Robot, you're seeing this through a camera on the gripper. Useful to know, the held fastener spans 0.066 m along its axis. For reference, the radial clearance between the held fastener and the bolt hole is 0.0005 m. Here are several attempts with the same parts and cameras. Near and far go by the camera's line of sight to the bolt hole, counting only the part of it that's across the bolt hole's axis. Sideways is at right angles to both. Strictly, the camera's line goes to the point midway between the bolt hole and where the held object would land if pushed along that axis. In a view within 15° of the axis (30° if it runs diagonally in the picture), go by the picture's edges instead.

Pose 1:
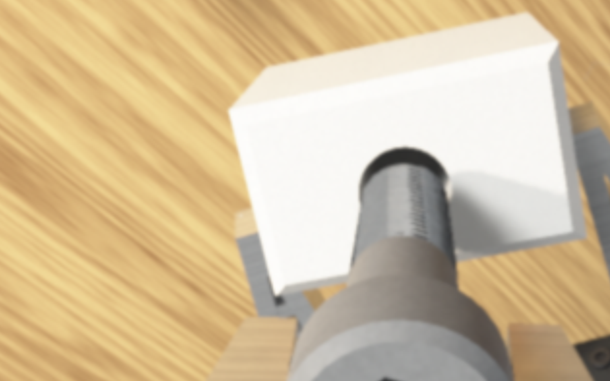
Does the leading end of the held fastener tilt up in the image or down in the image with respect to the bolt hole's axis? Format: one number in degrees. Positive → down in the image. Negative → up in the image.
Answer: 0
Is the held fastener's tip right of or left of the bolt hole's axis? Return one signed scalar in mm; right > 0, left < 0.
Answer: 0
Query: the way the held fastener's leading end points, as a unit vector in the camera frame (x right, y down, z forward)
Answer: [0.06, -0.34, 0.94]

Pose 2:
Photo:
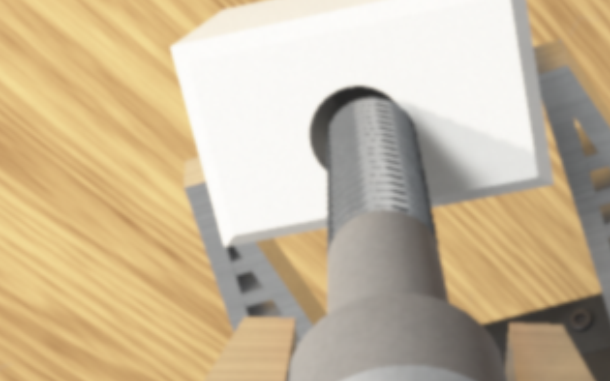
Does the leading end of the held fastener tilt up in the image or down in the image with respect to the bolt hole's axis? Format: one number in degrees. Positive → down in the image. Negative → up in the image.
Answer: -9
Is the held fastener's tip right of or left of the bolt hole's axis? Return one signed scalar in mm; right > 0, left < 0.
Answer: 2
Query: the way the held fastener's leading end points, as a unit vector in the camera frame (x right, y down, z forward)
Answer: [-0.01, -0.51, 0.86]

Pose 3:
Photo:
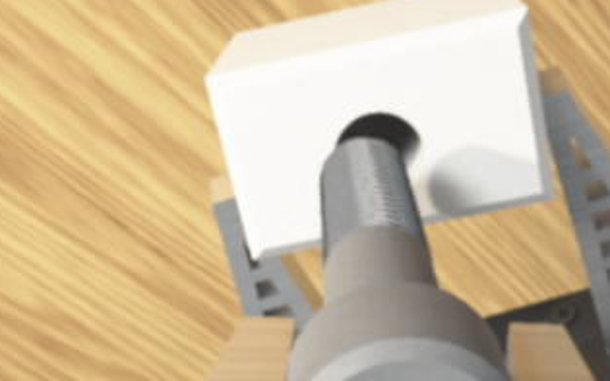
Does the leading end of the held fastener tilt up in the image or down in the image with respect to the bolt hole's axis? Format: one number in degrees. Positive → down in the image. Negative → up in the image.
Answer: -2
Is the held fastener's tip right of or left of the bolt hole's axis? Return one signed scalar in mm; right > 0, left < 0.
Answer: -2
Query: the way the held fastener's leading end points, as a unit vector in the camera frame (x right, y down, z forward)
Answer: [-0.03, -0.41, 0.91]

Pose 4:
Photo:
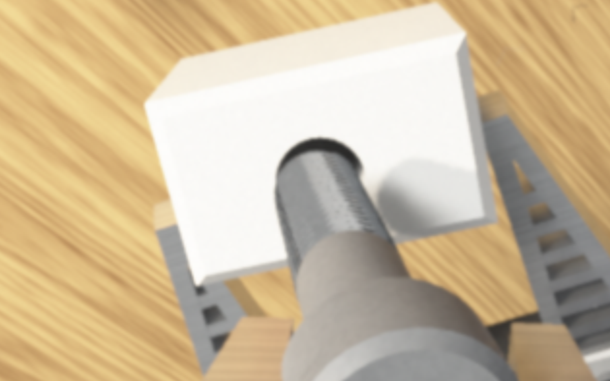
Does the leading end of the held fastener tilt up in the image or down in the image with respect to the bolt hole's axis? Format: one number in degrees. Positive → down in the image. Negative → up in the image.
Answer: -1
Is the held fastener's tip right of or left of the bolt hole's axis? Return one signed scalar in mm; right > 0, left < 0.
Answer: 0
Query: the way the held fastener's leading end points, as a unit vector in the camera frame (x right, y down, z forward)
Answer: [-0.13, -0.38, 0.92]

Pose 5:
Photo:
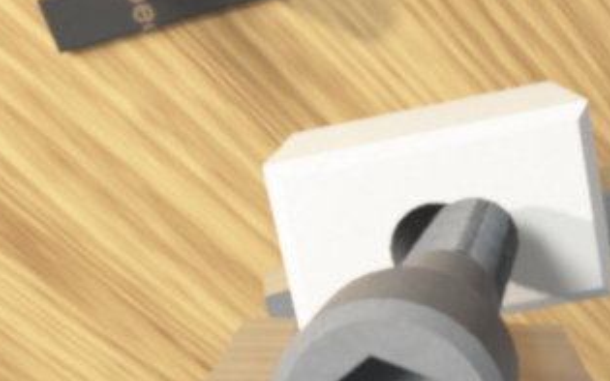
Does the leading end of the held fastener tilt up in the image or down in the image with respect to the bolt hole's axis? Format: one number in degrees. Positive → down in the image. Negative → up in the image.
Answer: 0
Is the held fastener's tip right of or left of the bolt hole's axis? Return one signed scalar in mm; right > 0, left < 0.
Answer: 5
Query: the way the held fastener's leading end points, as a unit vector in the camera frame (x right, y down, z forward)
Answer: [0.22, -0.26, 0.94]

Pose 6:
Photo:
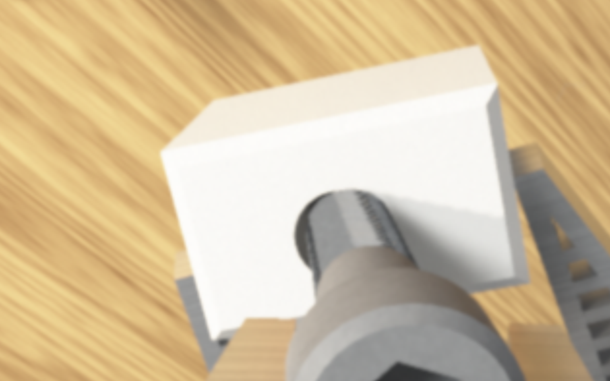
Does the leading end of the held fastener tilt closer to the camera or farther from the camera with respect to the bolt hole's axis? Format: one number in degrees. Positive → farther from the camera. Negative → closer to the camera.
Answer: 5
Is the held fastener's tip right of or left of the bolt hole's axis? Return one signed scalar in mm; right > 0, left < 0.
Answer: 1
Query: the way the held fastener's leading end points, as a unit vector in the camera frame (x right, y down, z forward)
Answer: [-0.06, -0.28, 0.96]

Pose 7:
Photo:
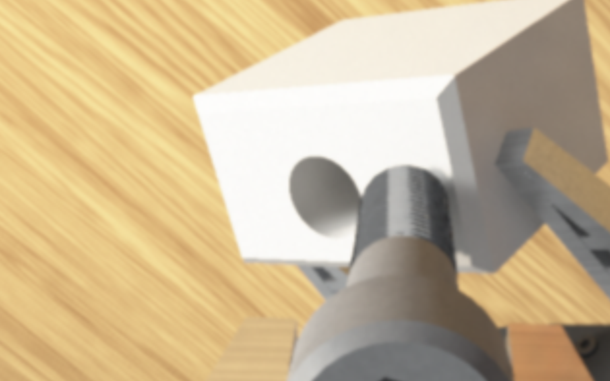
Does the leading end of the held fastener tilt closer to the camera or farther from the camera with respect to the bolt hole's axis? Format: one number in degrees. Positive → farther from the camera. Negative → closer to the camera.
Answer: 31
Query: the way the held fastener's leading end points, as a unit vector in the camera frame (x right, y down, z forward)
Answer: [0.06, -0.34, 0.94]

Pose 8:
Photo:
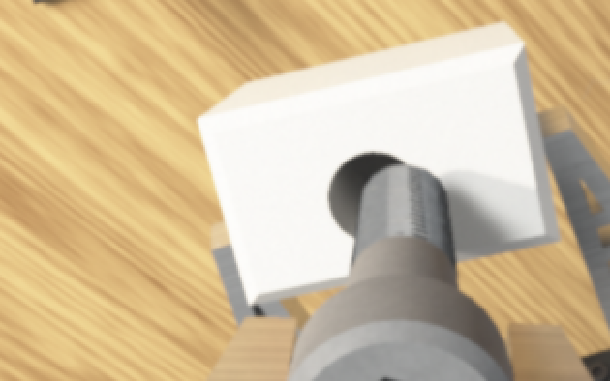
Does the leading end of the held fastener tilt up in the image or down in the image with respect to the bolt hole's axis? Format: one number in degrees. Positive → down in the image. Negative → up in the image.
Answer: -2
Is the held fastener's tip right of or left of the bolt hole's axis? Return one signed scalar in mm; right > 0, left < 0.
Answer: 4
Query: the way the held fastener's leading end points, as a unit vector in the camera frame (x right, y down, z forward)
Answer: [0.06, -0.34, 0.94]
